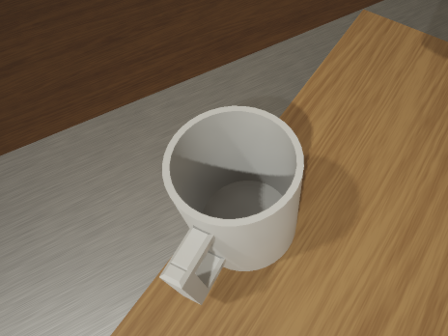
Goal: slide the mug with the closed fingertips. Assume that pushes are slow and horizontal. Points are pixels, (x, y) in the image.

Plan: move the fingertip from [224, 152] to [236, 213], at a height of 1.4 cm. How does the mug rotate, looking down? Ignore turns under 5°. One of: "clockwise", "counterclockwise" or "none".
none

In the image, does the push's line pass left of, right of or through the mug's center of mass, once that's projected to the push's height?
Through it

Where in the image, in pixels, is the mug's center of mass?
[237, 209]
